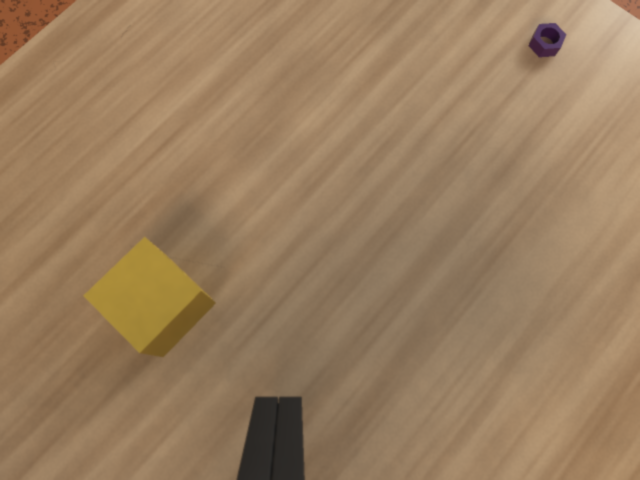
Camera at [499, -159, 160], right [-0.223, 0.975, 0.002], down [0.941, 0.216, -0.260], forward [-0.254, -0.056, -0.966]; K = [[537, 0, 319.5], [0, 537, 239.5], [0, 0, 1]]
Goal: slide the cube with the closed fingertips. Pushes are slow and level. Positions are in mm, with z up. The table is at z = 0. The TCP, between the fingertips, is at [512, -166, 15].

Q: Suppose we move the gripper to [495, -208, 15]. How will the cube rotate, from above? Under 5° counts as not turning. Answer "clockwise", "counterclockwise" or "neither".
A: clockwise

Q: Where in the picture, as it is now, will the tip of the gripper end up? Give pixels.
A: [144, 325]

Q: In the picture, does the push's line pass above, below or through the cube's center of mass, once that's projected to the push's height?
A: Below it

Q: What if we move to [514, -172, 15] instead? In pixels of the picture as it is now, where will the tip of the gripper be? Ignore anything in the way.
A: [255, 432]
